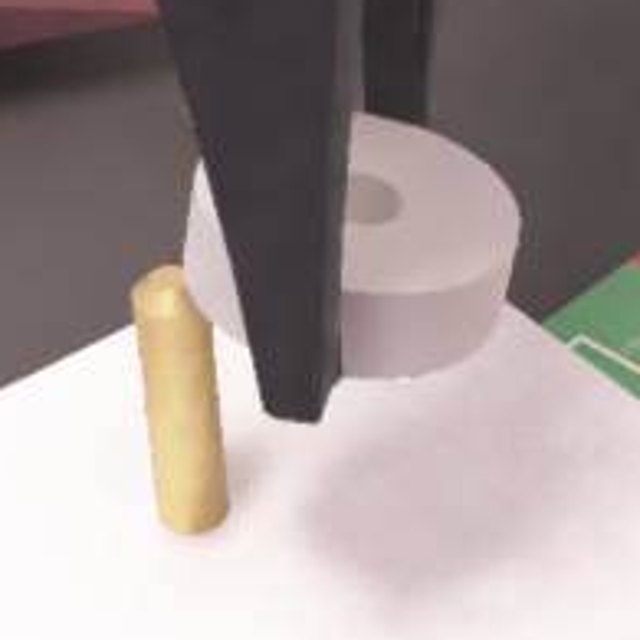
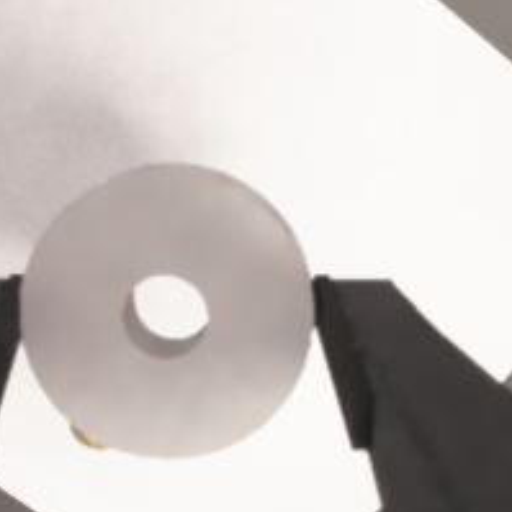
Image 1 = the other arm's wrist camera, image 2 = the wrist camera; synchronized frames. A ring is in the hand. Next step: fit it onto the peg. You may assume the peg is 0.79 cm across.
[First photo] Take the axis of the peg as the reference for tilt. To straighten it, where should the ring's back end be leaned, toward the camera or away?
It should be leaned toward the camera.
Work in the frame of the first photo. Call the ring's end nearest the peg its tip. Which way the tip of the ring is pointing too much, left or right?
It points too much to the left.
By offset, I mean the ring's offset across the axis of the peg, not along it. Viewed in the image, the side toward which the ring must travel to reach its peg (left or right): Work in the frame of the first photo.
Left
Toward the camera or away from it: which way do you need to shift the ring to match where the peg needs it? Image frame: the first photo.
Away
